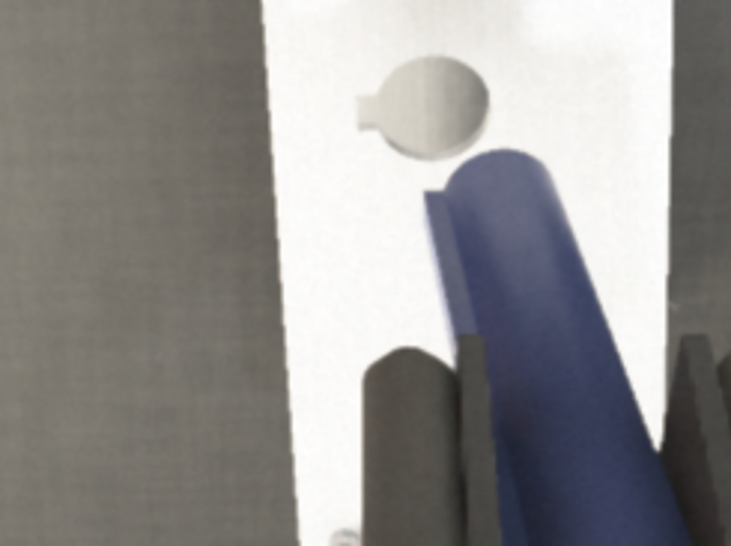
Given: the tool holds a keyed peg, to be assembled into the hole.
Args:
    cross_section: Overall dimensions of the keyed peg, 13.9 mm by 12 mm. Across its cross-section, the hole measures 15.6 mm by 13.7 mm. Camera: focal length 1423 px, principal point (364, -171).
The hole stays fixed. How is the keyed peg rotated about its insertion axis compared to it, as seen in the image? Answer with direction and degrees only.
clockwise 2.5 degrees
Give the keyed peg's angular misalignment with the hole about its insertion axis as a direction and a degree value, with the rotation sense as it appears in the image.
clockwise 2.5 deg
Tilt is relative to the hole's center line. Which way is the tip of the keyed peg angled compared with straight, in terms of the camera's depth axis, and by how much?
Toward the camera, 2.6°
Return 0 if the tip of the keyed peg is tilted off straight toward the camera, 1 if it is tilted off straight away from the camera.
0
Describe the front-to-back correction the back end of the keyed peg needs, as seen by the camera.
Leaning toward the camera
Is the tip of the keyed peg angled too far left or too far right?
Too far left
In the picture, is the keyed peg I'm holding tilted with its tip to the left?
Yes
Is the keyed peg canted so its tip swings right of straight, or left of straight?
Left
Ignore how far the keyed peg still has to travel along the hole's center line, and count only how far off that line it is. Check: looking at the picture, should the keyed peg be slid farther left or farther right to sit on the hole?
Farther left
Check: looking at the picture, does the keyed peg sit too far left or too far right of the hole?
Too far right
